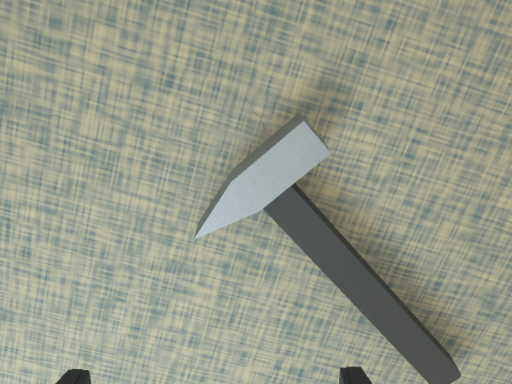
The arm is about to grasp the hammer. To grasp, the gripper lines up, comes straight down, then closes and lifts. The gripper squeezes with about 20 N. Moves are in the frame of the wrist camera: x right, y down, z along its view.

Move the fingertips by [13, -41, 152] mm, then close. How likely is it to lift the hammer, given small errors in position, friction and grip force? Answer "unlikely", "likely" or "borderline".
borderline
